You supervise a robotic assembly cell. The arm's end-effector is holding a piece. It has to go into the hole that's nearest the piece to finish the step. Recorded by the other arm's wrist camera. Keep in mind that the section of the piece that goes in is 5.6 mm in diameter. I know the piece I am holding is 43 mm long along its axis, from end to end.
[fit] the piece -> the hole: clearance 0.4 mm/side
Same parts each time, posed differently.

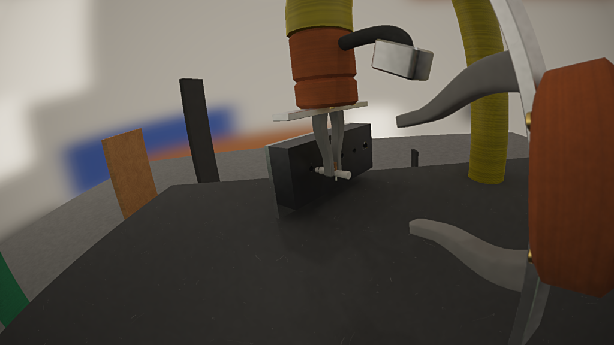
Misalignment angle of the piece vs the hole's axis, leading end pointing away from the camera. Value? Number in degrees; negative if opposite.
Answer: 0

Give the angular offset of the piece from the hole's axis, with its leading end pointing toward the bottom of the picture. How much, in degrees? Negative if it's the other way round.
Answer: 0

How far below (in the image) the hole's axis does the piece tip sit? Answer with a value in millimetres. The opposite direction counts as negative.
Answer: -0.1

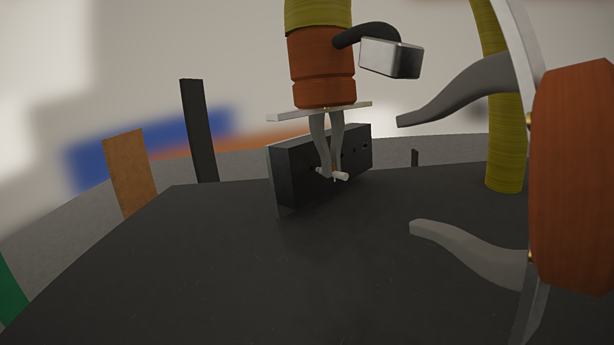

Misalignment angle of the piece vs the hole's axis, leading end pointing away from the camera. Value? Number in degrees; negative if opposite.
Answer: 7

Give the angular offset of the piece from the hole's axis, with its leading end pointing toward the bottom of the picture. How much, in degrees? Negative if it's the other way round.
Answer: -3

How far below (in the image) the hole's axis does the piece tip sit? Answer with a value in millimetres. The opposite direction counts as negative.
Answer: -0.4

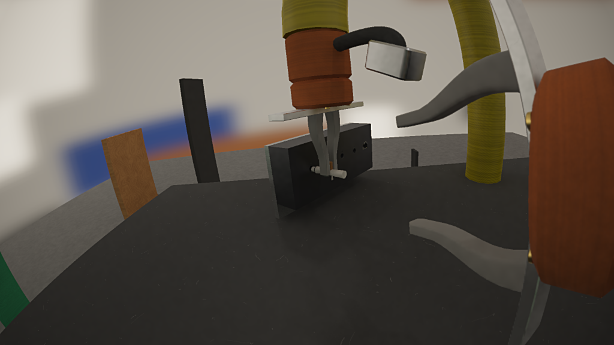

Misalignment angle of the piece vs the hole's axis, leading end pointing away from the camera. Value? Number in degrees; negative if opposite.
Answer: 0

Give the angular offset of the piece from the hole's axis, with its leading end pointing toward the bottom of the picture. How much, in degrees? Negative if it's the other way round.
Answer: 0

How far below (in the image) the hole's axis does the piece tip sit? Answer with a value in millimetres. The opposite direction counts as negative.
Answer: 0.0

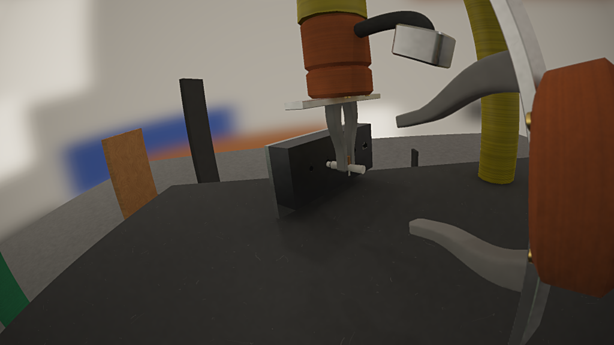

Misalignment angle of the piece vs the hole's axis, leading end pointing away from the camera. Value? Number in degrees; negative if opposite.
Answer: 0

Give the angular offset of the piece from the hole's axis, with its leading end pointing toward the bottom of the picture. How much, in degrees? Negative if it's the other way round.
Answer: 0

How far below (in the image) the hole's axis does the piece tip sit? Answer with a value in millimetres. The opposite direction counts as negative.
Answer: -8.0

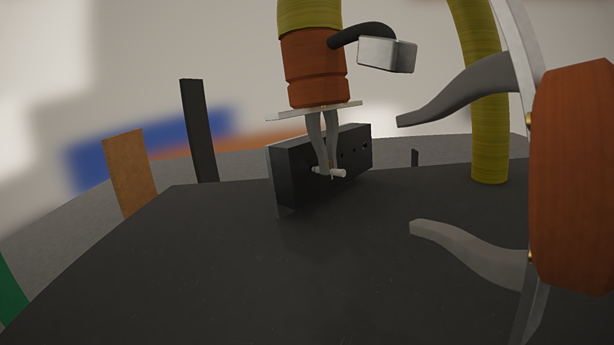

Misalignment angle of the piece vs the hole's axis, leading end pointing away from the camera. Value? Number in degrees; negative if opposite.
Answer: 3

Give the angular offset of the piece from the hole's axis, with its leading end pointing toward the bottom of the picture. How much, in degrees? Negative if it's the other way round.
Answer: 2

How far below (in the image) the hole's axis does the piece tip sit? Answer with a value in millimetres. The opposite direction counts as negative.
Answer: 0.0

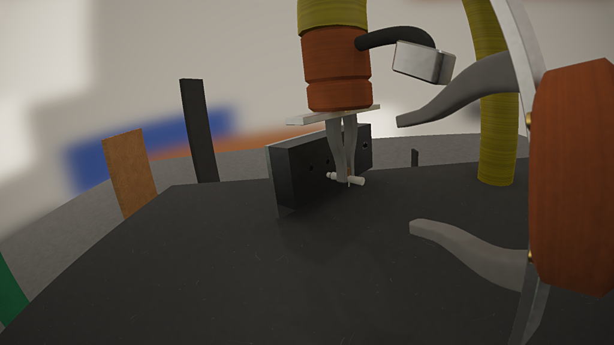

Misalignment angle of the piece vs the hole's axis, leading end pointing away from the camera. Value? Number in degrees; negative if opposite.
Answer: 0

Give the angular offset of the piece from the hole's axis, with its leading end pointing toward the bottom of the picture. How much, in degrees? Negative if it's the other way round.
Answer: 0

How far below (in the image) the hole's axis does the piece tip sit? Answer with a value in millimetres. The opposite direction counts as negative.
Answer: 3.3

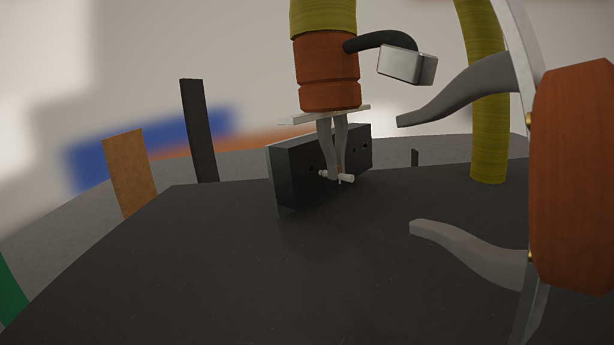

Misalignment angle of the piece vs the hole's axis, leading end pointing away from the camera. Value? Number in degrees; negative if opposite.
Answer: 0

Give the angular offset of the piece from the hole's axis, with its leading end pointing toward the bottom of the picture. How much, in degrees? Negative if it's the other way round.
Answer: 0

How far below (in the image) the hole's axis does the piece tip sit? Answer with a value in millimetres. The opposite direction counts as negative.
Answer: 2.5
